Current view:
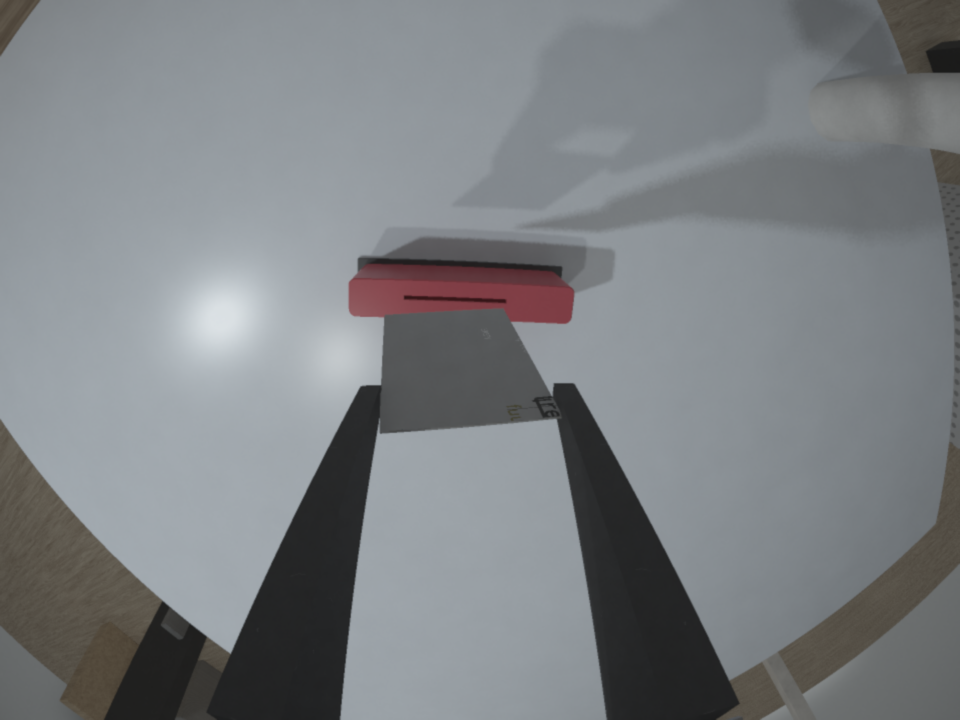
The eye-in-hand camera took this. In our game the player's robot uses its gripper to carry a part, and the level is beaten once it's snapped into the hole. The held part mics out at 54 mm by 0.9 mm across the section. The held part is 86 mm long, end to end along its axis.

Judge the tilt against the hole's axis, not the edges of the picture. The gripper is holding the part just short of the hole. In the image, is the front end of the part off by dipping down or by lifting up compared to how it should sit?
up
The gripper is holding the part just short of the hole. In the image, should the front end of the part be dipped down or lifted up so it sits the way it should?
down
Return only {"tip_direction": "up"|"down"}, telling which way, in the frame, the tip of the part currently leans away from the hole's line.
{"tip_direction": "up"}
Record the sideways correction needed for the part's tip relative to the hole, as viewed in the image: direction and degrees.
Right, 5.6°
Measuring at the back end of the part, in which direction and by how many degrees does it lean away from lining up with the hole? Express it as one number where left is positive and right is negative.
-5.6°
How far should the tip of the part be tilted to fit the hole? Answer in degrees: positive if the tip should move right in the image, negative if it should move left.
+5.6°
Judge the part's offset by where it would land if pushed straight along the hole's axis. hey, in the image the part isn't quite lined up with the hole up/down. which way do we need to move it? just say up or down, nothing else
down
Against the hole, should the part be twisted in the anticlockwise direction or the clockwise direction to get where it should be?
clockwise
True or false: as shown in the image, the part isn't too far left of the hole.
False
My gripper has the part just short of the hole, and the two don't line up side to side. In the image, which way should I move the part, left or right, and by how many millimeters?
Right, 5.7 mm
